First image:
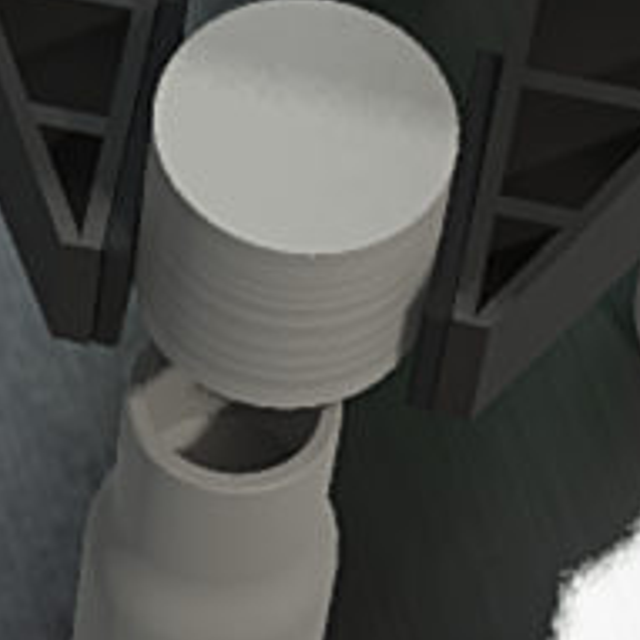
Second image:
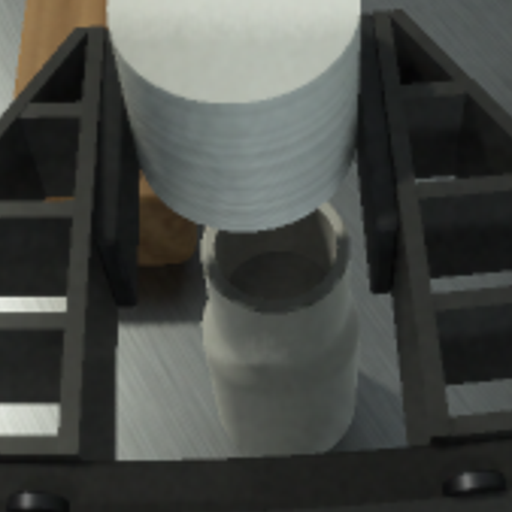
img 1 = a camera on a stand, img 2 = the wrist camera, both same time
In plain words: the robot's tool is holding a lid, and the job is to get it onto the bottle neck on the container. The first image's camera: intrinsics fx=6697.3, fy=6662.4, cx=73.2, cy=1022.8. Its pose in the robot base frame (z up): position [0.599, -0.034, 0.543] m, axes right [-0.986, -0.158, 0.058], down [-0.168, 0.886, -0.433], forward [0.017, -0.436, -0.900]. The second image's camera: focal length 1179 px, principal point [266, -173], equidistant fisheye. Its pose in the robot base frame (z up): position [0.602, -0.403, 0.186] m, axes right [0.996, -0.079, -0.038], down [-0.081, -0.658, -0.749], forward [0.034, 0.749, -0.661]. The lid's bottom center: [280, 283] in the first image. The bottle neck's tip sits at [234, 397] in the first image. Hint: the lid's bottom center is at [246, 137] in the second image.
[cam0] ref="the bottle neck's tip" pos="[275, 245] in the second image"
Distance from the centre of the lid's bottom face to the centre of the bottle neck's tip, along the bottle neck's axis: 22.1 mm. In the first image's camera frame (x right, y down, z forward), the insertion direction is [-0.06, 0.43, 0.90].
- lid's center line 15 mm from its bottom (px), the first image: [296, 184]
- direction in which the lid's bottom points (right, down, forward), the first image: [-0.06, 0.43, 0.90]
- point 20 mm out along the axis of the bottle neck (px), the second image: [269, 161]
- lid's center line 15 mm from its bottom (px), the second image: [238, 55]
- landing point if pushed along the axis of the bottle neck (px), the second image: [255, 233]
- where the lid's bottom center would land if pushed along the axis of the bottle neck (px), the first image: [257, 421]
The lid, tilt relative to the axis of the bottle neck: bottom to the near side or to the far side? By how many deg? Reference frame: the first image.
0 degrees
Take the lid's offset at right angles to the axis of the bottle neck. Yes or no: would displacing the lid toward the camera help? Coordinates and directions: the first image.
No
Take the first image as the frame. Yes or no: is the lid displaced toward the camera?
Yes
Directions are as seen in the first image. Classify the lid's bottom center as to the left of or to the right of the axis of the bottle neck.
right
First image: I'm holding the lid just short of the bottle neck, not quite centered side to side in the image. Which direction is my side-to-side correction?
Leftward.
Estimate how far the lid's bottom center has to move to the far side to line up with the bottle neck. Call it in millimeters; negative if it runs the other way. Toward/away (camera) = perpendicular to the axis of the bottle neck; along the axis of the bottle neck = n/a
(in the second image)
-2.0
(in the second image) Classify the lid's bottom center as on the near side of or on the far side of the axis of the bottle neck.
far side
